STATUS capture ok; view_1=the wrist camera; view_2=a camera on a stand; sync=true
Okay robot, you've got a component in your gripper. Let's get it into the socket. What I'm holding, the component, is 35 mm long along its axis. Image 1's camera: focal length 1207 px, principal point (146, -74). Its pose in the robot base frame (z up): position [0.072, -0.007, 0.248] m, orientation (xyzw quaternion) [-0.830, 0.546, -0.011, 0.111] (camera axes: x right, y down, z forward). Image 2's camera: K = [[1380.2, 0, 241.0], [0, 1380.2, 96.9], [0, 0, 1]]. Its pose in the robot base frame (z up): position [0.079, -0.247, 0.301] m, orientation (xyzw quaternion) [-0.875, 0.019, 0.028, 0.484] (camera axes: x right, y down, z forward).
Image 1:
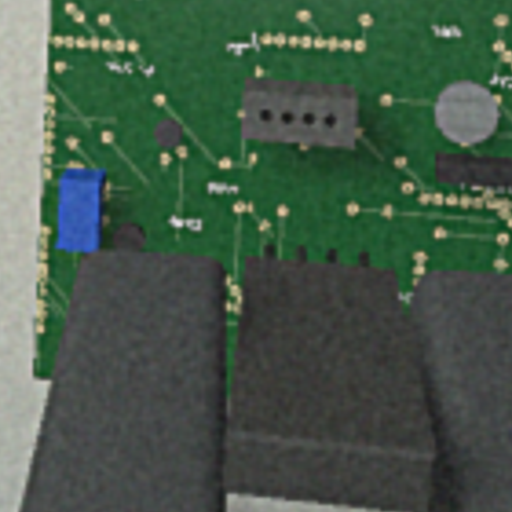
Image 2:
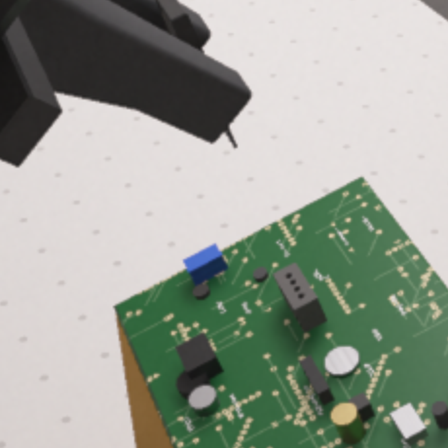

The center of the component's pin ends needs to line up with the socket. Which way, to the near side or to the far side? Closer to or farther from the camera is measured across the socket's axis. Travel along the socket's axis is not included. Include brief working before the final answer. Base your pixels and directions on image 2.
Image 2: tip at (229, 137), socket at (294, 285)
Image 1: tip at (316, 252), socket at (298, 118)
Let g be the gap along the axis, d the offset away from image 2's camera, and s the offset to the right in image 2
s ≈ 0.2 mm
In image 2 it looks 32.7 mm out along the axis: 0.73 g + 0.69 d = 32.7
In image 1 it looks 1.3 mm across the axis (right is positive): -0.99 d + 0.17 s = 1.3
Solving: g = 46.0 mm, d = -1.3 mm
So: Far side

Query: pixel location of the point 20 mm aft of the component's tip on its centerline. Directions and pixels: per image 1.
(322, 358)

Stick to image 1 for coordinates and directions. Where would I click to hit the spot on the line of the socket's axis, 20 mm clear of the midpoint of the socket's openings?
(299, 164)

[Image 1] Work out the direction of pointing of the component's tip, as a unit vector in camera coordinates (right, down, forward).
[0.12, -0.08, 0.99]

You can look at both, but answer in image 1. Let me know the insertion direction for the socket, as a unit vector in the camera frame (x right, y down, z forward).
[0.12, -0.08, 0.99]

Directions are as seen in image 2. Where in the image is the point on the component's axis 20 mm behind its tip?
(196, 62)

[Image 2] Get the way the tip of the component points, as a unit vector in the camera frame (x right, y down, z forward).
[0.32, 0.75, 0.58]

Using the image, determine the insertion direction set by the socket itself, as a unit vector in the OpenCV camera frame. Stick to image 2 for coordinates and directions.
[0.32, 0.75, 0.58]

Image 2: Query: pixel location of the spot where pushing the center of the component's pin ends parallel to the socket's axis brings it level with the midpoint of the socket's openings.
(297, 288)

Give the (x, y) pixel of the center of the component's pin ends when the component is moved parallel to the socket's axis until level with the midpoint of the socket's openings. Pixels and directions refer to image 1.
(309, 119)
